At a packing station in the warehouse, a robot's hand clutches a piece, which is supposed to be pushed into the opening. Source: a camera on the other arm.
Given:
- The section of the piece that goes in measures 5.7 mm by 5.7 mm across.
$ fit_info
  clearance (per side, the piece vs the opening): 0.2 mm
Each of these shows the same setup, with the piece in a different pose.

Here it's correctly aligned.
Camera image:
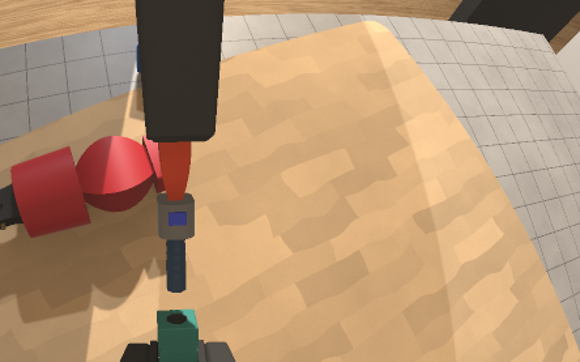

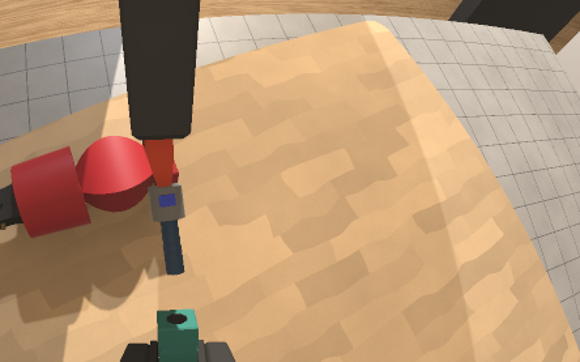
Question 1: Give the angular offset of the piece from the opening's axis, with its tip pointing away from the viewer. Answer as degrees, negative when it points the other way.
-8
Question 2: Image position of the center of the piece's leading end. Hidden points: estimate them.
(175, 272)

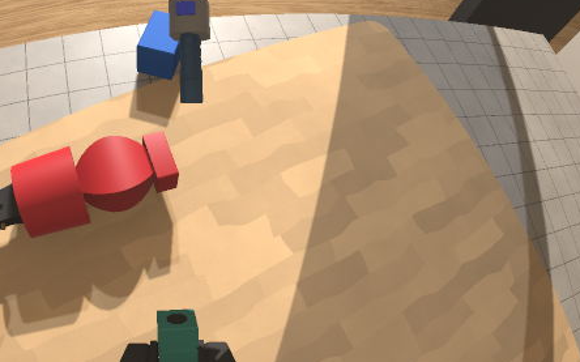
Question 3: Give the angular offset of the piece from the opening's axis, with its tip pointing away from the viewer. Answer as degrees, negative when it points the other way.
-6
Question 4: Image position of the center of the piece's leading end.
(191, 102)
